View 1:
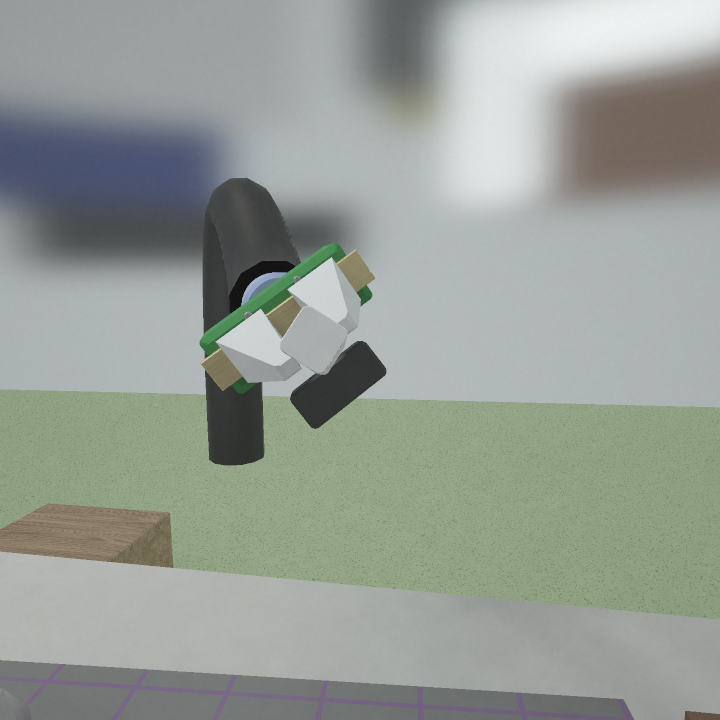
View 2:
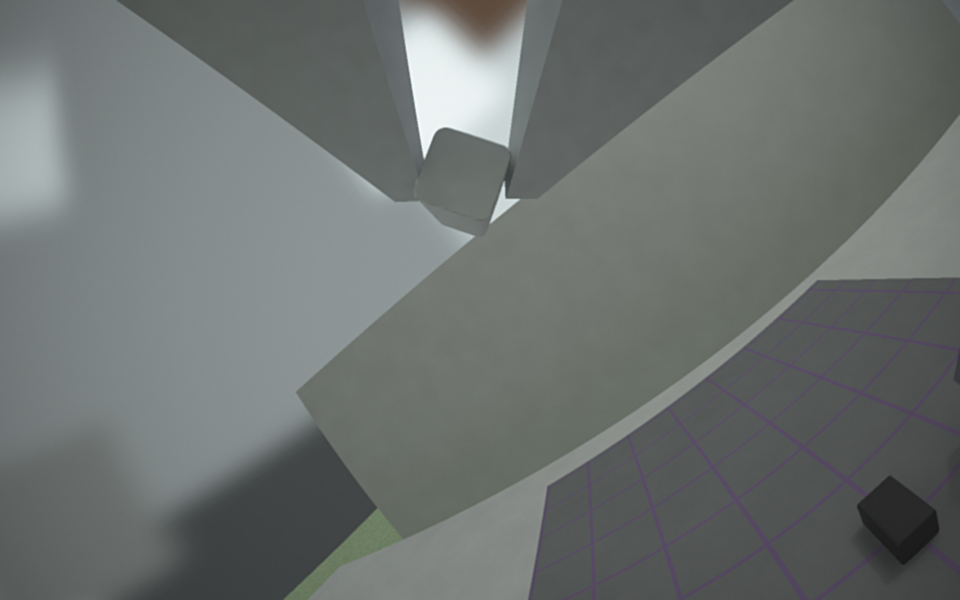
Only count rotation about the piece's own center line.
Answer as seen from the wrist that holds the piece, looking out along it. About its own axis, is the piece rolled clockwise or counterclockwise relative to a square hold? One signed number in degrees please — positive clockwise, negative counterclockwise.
21
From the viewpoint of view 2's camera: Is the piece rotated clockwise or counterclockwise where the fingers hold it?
clockwise
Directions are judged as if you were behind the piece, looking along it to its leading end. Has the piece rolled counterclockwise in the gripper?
no
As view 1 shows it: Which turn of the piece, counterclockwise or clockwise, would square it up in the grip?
clockwise
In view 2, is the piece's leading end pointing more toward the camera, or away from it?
away
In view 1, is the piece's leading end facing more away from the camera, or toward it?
toward
